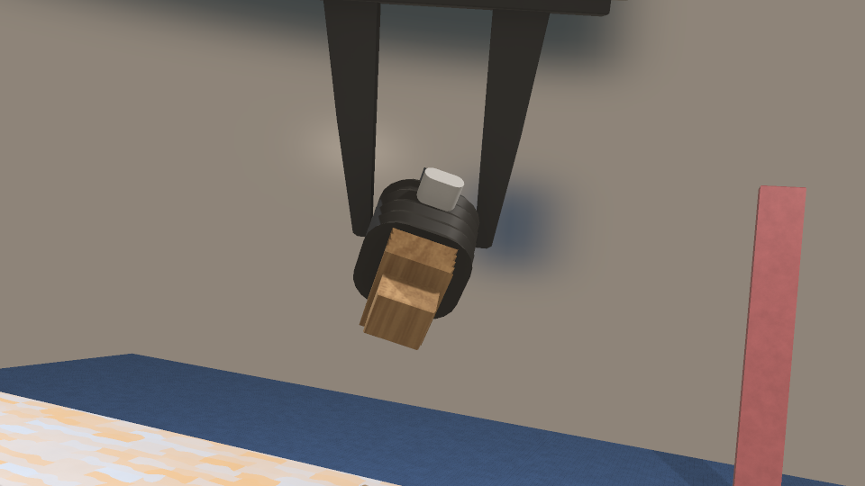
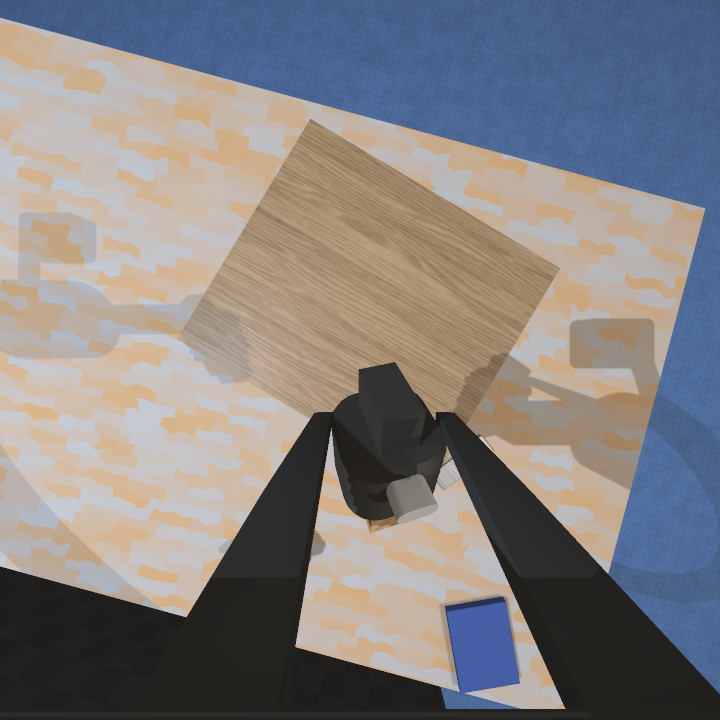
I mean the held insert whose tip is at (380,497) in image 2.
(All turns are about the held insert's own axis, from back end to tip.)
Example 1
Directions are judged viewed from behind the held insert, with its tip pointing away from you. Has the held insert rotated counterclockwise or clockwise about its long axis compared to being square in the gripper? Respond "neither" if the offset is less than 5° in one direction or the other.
Counterclockwise

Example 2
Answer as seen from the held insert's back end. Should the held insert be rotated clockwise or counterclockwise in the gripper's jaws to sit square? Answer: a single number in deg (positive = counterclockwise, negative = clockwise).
-17

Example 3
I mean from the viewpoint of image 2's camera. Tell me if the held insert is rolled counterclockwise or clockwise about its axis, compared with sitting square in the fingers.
Counterclockwise
